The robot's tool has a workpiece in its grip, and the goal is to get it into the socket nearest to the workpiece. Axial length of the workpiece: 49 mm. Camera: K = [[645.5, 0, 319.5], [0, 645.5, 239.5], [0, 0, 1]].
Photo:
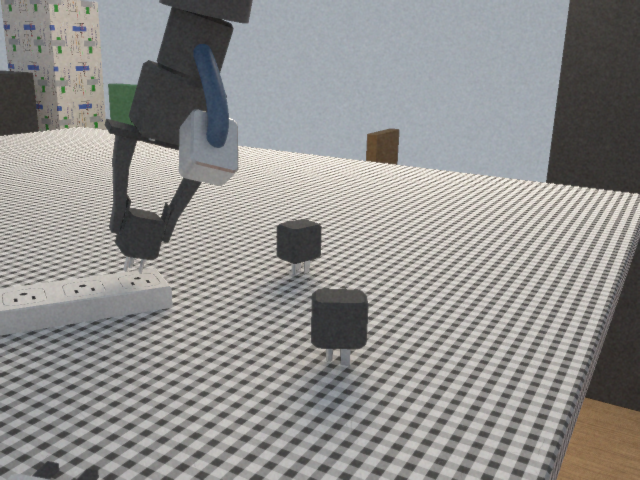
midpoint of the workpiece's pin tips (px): (131, 269)
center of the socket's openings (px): (138, 280)
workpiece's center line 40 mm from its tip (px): (142, 224)
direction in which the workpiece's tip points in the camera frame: [-0.28, 0.95, 0.16]
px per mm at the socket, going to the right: 1.2
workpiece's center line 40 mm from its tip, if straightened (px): (128, 224)
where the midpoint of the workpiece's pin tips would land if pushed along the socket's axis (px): (131, 279)
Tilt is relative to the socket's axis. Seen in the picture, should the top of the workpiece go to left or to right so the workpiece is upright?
left
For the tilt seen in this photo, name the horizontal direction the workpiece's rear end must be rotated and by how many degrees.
Left, 16°
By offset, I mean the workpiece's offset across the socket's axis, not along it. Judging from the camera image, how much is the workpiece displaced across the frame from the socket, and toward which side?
6 mm toward the left
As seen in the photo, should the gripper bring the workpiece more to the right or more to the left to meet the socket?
It should bring it more to the right.
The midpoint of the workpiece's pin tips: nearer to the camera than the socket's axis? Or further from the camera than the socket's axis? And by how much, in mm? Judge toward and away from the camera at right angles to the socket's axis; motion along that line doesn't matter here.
Can't tell exactly from this view: somewhere between 1 mm further and 12 mm further. I'd look again from closer, or from another side.
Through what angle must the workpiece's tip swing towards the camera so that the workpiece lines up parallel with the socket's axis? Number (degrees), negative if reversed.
-3
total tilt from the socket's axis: 17°
